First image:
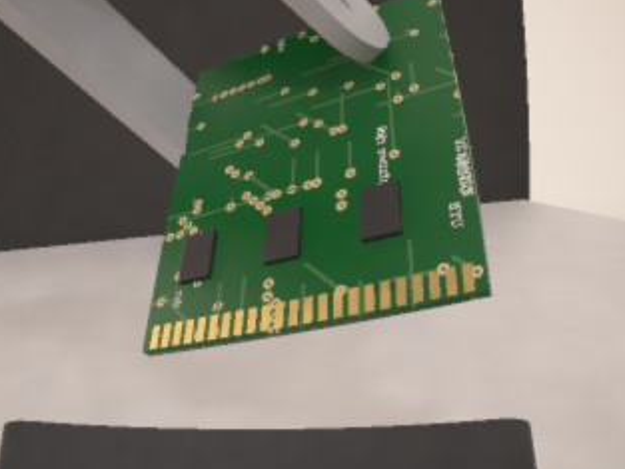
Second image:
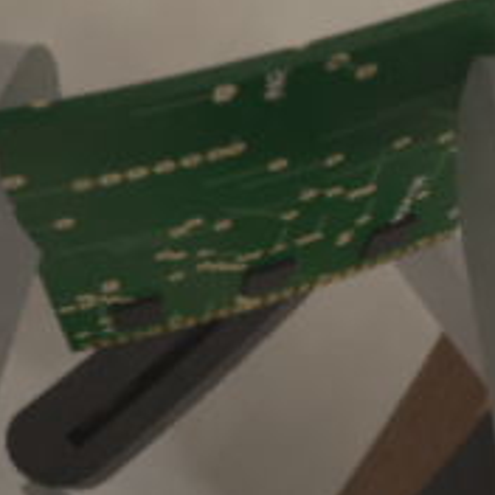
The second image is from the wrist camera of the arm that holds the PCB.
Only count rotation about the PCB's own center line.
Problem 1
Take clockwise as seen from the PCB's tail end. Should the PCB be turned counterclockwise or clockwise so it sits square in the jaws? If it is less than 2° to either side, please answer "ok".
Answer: Clockwise
